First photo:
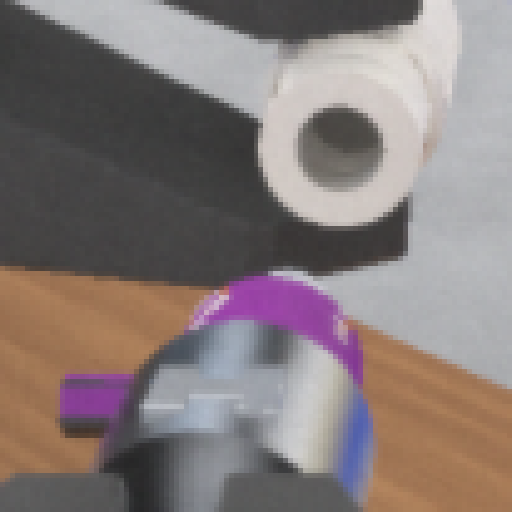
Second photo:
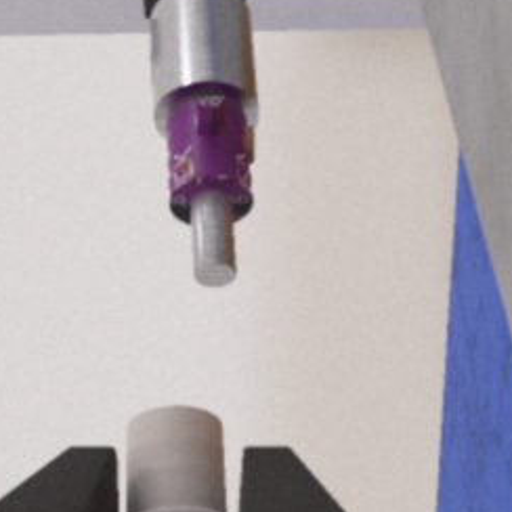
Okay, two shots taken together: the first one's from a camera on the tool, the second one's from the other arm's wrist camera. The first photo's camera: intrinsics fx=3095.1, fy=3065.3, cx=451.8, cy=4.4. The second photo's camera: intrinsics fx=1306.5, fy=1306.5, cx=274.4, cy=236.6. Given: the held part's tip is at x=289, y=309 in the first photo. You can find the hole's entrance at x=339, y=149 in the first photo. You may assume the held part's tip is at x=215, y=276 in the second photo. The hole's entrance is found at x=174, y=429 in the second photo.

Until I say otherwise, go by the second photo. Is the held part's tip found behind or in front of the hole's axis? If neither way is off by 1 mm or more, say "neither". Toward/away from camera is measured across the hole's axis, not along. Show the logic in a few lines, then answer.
The second photo: tip at x=215, y=276, hole at x=174, y=429
The first photo: tip at x=289, y=309, hole at x=339, y=149
Let g be the gap along the axis, d the offset away from the second photo's camera, and s the offset to the right in the second photo
s ≈ 6.7 mm
In the second photo it looks 22.1 mm out along the axis: 0.88 g - 0.47 d + 0.01 s = 22.1
In the first photo it looks 0.1 mm across the axis (right is positive): 0.96 d + 0.26 s = 0.1
Solving: g = 24.1 mm, d = -1.7 mm
Final answer: in front
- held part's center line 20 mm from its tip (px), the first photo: x=261, y=391
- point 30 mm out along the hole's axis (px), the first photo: x=308, y=246
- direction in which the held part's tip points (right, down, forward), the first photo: [0.04, -0.19, 0.98]
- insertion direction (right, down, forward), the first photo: [0.04, -0.19, 0.98]
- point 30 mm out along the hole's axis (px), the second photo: x=169, y=252
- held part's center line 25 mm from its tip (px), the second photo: x=208, y=146
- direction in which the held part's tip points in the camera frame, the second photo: [0.07, 0.80, -0.59]
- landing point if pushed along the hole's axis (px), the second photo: x=222, y=420
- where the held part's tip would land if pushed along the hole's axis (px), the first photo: x=316, y=225
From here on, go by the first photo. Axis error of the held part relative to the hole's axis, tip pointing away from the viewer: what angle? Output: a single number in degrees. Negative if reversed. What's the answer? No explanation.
0
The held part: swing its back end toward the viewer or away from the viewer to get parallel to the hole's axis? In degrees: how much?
0°
